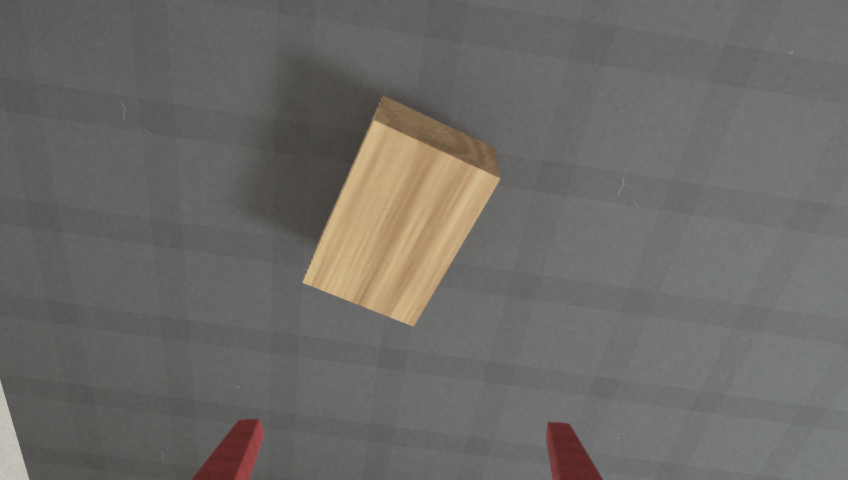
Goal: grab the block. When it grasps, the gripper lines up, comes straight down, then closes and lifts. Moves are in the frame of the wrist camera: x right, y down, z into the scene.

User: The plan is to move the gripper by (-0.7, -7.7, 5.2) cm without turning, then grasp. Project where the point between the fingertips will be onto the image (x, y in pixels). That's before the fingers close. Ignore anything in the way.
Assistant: (385, 114)

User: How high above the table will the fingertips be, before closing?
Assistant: 1.8 cm

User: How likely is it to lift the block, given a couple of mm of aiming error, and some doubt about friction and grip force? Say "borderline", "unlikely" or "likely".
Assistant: unlikely
